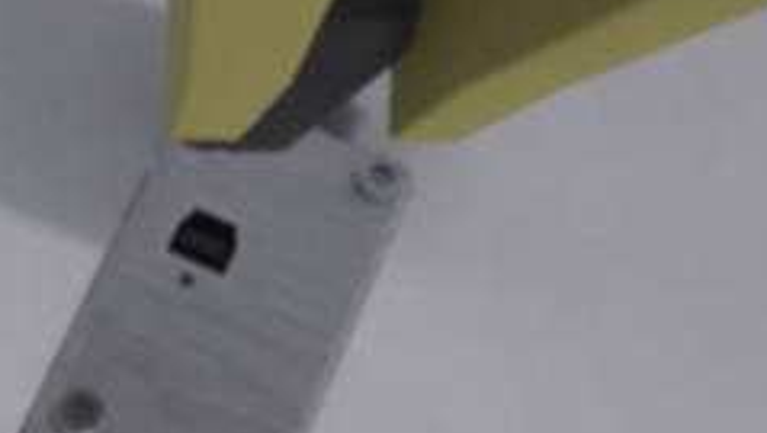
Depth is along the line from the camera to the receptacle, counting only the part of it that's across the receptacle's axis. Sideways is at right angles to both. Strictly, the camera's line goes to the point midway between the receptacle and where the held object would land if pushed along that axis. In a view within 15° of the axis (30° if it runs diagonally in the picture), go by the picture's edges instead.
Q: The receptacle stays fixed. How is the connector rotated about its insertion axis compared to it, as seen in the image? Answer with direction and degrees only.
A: counterclockwise 25 degrees

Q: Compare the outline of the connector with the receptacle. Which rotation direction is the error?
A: Counterclockwise

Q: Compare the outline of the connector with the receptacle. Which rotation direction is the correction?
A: Clockwise

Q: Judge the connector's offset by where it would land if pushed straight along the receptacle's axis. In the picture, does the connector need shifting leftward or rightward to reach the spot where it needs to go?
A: It needs shifting rightward.

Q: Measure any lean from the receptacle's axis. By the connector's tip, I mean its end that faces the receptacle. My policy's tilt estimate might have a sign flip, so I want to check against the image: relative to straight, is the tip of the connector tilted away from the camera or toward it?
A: The tip is tilted away from the camera.

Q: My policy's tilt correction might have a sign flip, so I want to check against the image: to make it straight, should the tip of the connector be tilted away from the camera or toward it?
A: The tip should be tilted toward the camera.

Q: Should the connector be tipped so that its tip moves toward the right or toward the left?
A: Its tip should move toward the right.
